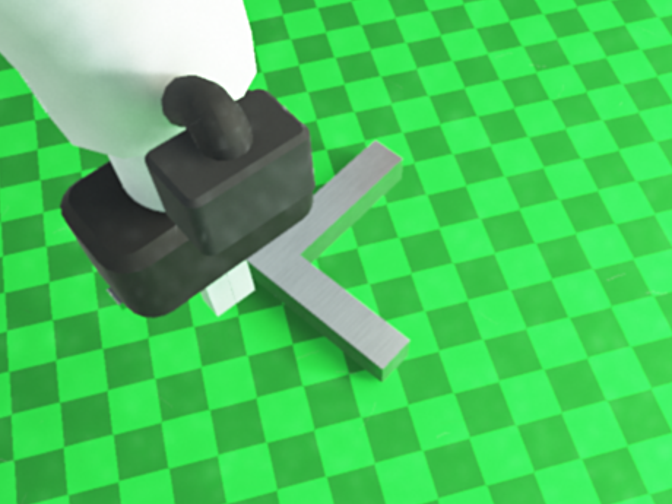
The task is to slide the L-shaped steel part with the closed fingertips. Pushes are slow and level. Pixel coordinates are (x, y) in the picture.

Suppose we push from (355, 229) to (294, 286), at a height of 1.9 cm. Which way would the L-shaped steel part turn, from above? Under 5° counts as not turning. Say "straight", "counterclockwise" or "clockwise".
straight
